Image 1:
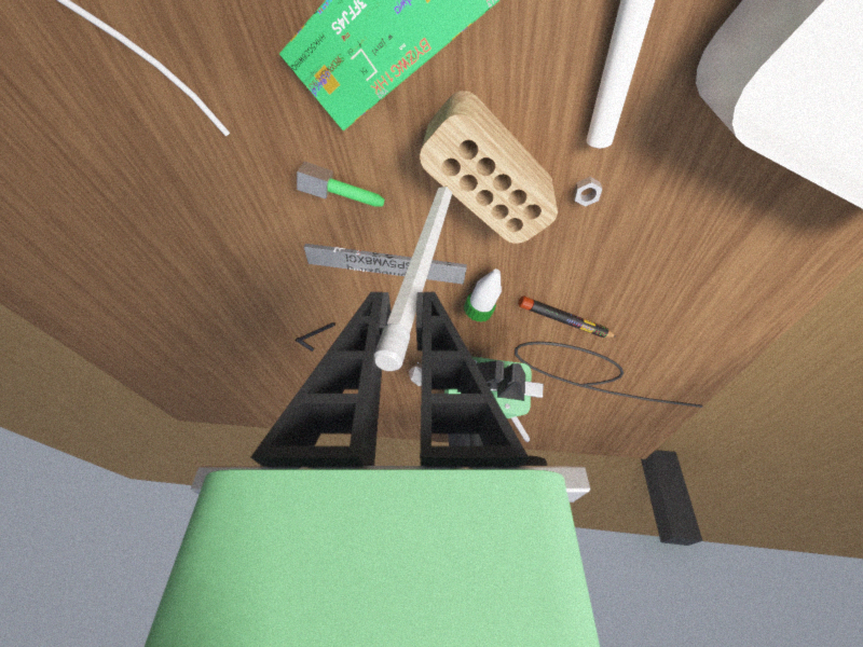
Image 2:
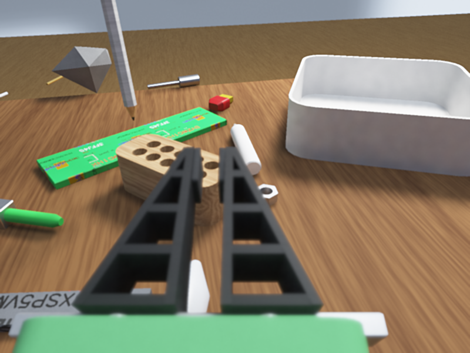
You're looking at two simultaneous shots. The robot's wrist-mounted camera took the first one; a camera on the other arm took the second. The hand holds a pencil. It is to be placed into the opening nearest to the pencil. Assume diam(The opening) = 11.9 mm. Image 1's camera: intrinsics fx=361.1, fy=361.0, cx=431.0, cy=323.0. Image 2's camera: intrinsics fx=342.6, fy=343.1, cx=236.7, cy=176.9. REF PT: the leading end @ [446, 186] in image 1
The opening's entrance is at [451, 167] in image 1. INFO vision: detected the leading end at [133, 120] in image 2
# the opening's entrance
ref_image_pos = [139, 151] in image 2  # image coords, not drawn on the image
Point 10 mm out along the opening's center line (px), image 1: [449, 176]
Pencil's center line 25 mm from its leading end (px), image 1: [440, 205]
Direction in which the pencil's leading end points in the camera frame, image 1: [0.17, -0.67, 0.72]
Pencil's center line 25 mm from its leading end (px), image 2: [126, 86]
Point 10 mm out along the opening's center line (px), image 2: [137, 140]
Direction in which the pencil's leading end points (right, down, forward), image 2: [0.08, 0.90, 0.42]
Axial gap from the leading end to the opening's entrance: 25.4 mm
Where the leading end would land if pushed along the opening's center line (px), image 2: [139, 150]
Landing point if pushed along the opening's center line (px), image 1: [450, 163]
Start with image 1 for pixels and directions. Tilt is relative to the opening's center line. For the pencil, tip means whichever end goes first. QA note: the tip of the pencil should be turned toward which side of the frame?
Left
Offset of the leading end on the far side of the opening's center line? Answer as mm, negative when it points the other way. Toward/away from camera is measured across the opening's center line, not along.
-2.4
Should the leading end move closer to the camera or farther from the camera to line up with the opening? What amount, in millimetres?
2.4 mm farther
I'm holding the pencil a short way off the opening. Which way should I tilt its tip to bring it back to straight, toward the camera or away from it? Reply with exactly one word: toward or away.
toward
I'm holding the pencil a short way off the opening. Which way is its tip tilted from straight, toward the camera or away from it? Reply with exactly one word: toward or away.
away
